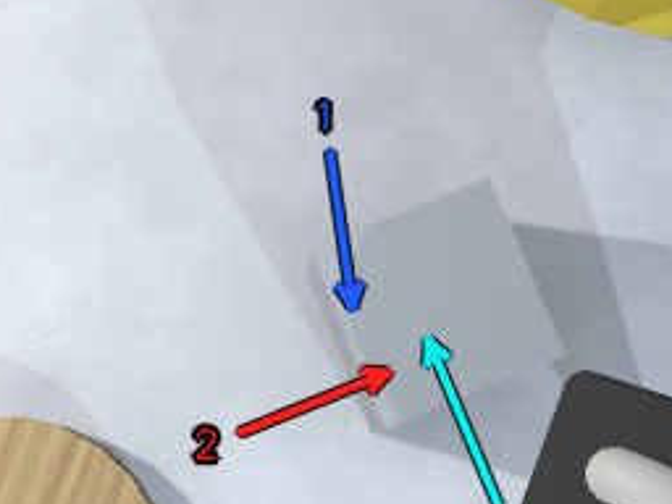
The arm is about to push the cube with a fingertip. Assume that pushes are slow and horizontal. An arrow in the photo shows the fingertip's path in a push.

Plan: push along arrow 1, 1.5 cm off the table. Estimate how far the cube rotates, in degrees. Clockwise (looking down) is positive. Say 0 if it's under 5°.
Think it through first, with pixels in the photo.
The push goes from [330, 152] to [352, 306].
In the photo, it goes mostly down.
The center of mass is at [427, 312]. Projected to the push's height, it's at [421, 318].
The push's line passes left of the center of mass.
Pushing down, left of the center of mass, turns it counterclockwise.
Answer: -39
